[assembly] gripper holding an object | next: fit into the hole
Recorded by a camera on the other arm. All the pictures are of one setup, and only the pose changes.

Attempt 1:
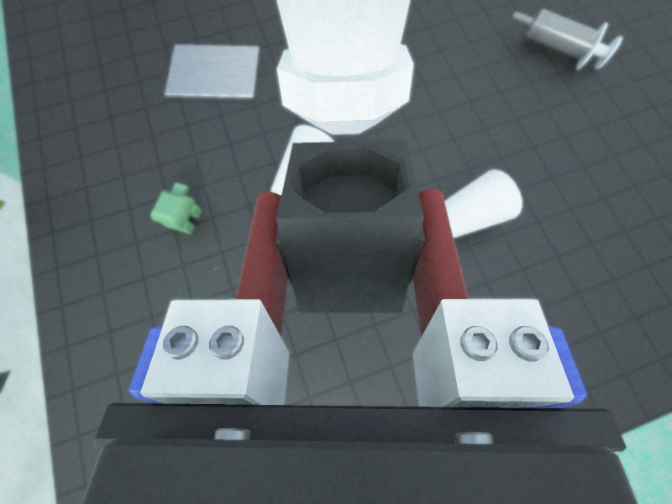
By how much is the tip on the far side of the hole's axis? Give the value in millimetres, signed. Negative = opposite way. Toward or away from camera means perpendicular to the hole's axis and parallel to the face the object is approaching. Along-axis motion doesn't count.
5.3

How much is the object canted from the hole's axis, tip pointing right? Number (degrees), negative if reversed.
0

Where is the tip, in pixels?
[345, 119]

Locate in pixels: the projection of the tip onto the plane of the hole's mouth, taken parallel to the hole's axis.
[346, 162]

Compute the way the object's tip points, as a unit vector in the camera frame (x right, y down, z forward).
[0.04, 0.66, 0.75]

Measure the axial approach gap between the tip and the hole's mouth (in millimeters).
11.5

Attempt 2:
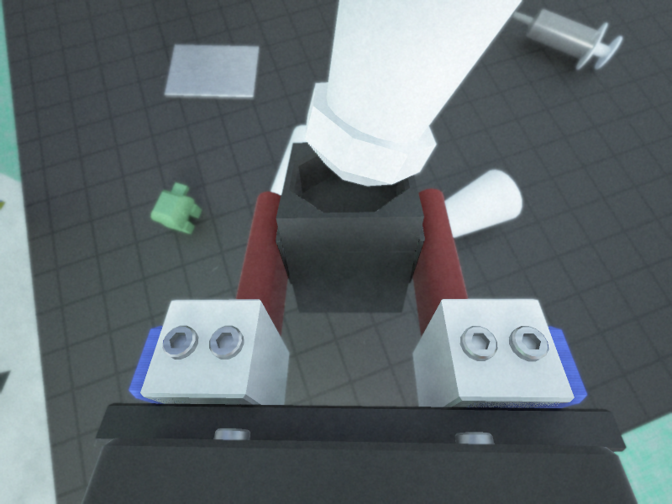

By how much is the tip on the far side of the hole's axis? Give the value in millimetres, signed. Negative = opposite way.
-1.7

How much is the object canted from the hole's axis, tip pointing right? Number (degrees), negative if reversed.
-20

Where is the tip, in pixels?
[354, 165]

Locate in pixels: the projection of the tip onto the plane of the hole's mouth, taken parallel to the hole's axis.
[354, 178]

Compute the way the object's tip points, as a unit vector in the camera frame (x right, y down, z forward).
[-0.30, 0.63, 0.71]

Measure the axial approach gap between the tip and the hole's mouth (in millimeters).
3.7

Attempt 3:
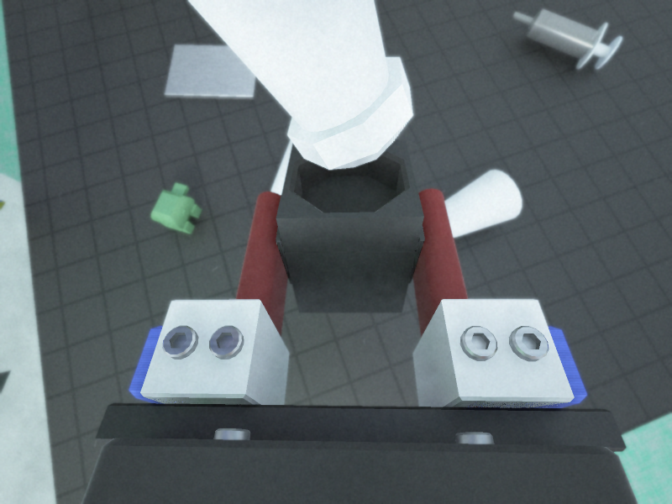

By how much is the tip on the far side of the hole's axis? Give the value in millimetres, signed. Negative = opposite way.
3.5

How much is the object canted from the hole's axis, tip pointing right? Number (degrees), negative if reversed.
25

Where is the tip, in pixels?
[365, 144]

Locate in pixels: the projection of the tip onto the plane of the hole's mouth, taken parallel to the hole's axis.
[364, 166]

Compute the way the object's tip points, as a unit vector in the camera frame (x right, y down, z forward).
[0.46, 0.54, 0.71]

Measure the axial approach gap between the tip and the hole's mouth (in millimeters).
6.0

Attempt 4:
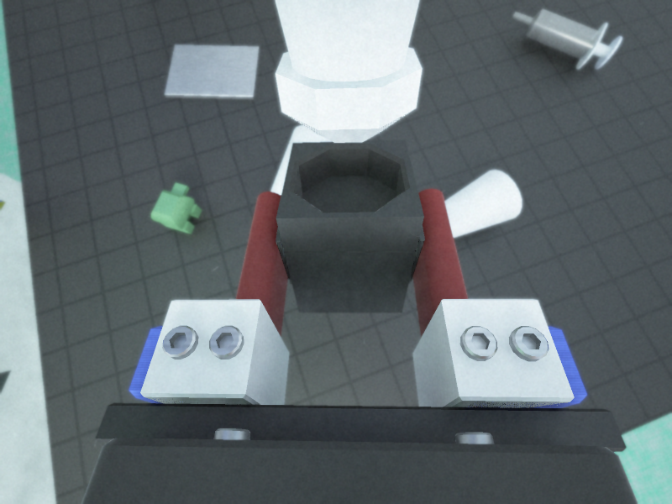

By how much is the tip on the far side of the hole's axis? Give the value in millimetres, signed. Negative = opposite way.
0.0

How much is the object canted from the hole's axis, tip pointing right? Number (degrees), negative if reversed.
0

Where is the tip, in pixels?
[348, 126]

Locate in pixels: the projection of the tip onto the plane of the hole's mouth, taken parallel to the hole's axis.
[348, 174]

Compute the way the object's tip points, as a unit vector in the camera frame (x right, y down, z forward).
[0.04, 0.66, 0.75]

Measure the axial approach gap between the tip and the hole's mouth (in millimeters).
12.5
